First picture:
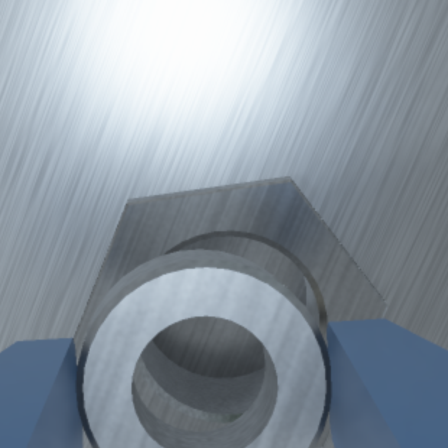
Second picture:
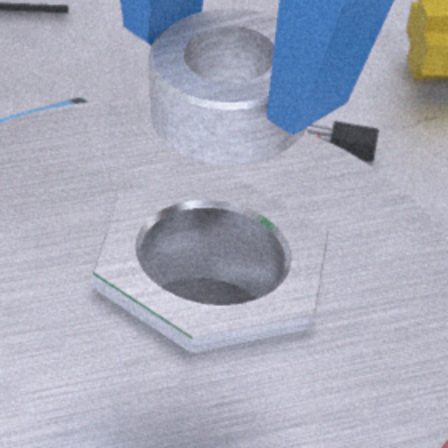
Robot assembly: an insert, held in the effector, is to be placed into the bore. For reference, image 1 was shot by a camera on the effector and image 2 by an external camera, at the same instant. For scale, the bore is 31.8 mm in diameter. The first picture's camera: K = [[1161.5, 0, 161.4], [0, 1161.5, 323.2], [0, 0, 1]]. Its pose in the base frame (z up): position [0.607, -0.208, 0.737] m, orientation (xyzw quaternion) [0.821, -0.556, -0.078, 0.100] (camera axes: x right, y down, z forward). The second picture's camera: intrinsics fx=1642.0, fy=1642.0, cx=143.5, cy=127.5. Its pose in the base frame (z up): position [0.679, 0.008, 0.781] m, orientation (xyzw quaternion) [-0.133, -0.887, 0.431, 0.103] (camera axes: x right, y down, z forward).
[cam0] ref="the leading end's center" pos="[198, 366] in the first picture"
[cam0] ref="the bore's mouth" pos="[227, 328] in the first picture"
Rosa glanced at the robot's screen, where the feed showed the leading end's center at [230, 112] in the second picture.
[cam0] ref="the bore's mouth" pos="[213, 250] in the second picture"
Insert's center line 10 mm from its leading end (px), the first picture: [202, 381]
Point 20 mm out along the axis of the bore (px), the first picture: [232, 361]
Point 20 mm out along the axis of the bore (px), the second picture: [222, 179]
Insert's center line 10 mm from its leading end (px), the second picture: [230, 72]
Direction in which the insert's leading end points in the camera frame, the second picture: [0.03, 0.77, 0.64]
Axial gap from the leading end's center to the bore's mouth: 4.40 cm
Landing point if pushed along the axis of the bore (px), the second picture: [209, 277]
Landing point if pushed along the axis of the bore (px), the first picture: [195, 292]

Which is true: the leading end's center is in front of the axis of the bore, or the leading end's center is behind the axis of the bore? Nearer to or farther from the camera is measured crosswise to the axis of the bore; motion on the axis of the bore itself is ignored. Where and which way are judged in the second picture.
In front

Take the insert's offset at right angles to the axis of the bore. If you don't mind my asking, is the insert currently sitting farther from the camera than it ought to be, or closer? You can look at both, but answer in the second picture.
closer

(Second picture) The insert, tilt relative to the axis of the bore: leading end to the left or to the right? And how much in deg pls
Right, 5.5 degrees

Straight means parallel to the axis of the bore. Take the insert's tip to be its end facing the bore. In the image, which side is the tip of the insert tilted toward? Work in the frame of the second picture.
Right

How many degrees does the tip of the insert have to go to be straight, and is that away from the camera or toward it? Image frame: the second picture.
3.1°, toward the camera
